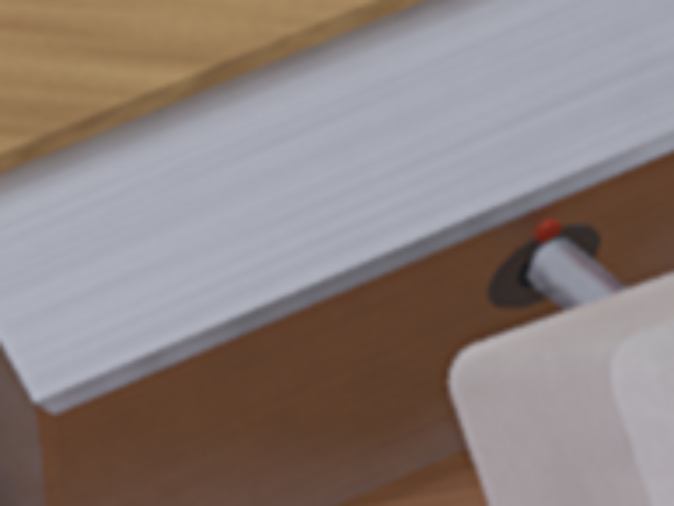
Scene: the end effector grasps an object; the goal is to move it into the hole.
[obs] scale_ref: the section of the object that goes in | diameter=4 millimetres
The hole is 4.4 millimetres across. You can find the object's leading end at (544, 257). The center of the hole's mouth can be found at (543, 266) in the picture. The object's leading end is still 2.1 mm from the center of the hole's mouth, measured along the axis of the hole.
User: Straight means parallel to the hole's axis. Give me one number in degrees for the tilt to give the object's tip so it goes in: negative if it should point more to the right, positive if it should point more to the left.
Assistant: -16°

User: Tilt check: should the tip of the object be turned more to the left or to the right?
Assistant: right

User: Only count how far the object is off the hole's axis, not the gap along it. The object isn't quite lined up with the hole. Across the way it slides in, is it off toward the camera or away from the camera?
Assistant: toward

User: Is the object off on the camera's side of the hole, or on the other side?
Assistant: the camera's side

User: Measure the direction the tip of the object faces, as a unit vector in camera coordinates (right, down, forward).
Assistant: [-0.66, -0.57, 0.49]

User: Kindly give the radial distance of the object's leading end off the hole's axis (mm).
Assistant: 5.2 mm
